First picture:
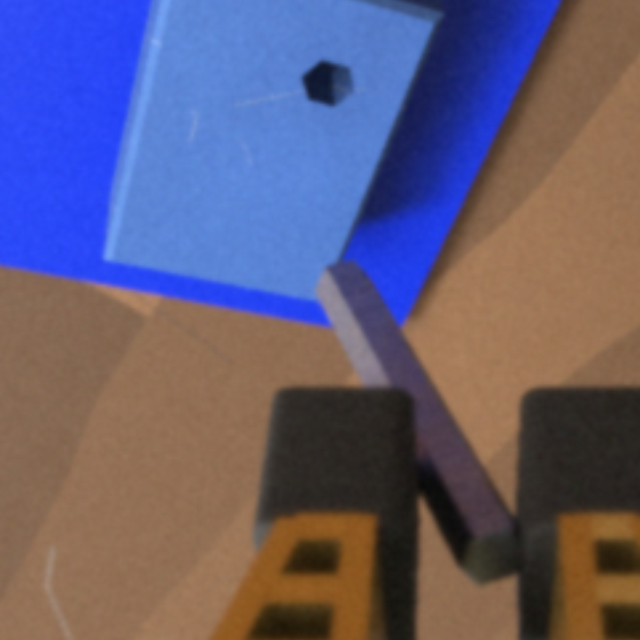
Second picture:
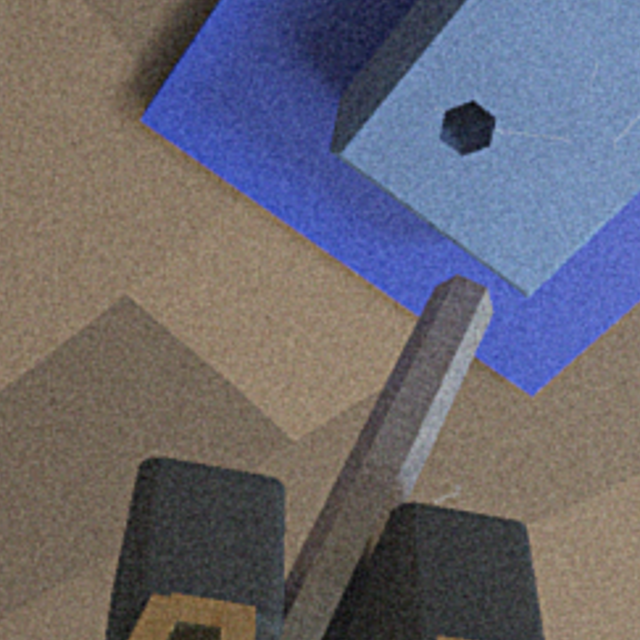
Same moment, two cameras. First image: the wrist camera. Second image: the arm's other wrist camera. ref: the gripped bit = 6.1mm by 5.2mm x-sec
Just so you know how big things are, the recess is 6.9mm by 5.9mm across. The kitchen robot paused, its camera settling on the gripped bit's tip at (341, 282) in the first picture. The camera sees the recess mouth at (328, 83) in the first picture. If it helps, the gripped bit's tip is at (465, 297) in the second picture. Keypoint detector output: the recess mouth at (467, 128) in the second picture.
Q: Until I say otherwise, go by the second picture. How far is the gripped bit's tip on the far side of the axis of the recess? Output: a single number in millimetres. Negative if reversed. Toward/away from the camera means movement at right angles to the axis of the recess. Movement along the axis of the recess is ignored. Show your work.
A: The second picture: tip at (465, 297), recess at (467, 128)
The first picture: tip at (341, 282), recess at (328, 83)
Let g be the gap along the axis, d the offset away from the second picture's camera, and s the offset to the right in the second picture
s ≈ 0.1 mm
In the second picture it looks 15.0 mm out along the axis: 0.43 g + 0.9 d = 15.0
In the first picture it looks 19.7 mm out along the axis: 0.57 g - 0.77 d + 0.28 s = 19.7
Solving: g = 34.7 mm, d = 0.1 mm
Answer: +0.1

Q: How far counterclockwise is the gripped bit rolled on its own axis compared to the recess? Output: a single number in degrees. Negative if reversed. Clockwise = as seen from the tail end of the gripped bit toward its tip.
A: +22

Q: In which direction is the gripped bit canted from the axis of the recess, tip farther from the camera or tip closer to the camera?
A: Closer

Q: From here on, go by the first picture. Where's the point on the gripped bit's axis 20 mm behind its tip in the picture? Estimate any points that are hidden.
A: (399, 386)

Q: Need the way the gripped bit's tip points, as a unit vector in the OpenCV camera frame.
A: [-0.34, -0.57, 0.74]

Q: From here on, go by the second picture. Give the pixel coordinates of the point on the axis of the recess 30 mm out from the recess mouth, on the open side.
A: (464, 268)

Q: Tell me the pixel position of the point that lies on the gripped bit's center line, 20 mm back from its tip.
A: (392, 447)

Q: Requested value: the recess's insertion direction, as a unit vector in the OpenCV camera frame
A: [0.10, -0.69, 0.72]

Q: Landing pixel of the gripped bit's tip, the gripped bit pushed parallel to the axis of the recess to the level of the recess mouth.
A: (468, 130)

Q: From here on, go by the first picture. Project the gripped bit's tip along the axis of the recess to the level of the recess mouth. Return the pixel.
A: (327, 83)

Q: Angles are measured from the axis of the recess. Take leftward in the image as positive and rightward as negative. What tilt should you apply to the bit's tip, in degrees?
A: -13°
